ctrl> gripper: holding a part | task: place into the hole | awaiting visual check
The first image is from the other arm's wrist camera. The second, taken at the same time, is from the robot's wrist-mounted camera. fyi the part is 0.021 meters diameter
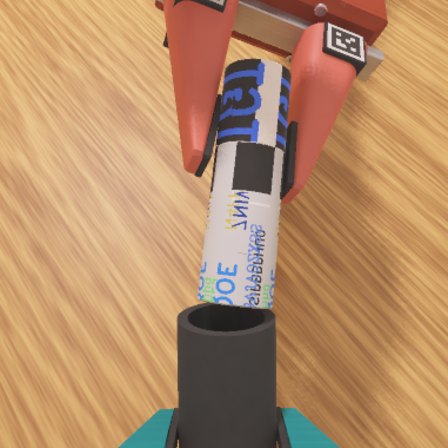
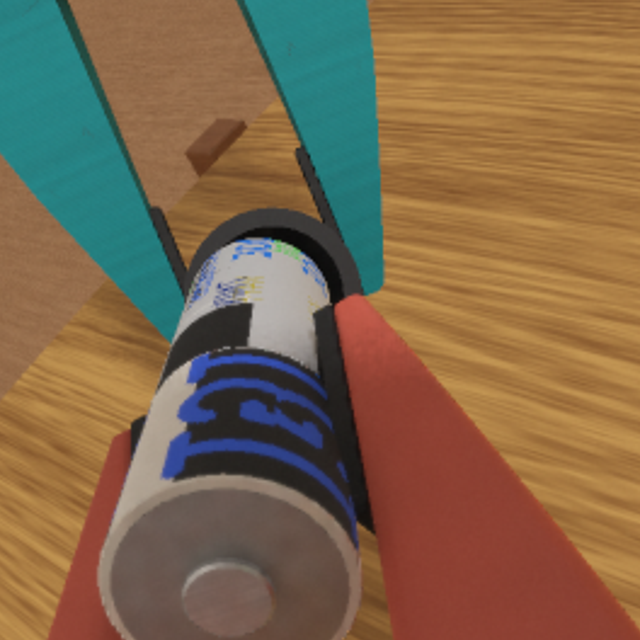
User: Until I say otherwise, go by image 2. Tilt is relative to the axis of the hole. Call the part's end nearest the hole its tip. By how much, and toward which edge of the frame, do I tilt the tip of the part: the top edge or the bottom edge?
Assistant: 17° toward the bottom edge
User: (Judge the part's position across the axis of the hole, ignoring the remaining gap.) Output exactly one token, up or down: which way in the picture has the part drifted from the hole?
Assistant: down
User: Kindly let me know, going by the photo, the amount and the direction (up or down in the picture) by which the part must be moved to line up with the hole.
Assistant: Up, 1.3 mm
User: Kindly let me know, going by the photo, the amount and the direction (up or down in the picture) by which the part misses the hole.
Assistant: Down, 1.3 mm
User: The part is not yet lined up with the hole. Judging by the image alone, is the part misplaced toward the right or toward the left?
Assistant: Toward the left
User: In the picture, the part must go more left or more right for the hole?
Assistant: More right
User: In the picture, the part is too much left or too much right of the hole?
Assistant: Too much left
